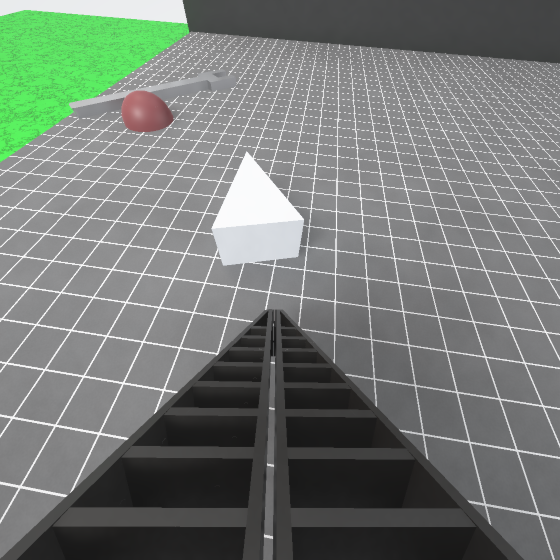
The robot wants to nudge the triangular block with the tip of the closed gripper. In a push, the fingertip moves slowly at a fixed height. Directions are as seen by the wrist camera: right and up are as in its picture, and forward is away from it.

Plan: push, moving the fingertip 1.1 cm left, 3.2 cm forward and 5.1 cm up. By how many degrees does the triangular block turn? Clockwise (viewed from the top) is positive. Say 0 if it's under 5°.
0

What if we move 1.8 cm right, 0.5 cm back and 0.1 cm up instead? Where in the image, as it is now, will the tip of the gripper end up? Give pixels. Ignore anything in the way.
(314, 322)
